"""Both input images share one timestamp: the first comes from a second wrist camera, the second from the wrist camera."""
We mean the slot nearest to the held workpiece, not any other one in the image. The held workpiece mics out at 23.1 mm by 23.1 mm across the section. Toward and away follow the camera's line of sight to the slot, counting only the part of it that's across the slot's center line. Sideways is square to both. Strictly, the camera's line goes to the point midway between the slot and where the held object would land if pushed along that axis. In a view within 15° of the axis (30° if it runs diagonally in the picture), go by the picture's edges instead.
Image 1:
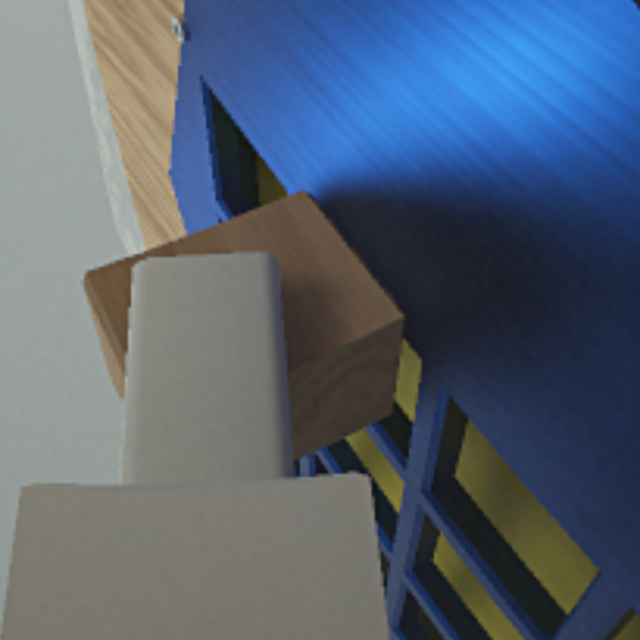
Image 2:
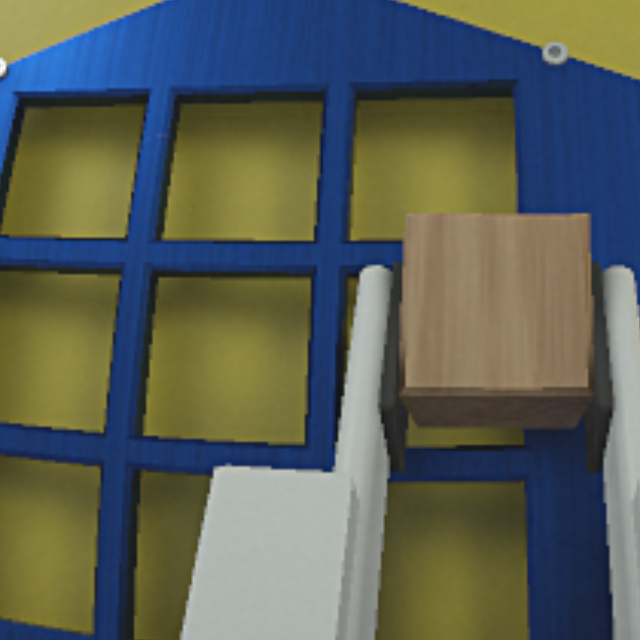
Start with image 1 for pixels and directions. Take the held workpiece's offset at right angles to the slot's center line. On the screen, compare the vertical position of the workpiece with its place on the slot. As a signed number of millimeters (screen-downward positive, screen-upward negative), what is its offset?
-5 mm
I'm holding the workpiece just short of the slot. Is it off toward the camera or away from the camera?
It's off toward the camera.
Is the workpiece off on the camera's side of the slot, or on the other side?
the camera's side
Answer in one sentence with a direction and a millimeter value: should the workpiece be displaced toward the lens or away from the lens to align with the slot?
It should be displaced 8 mm away from the lens.
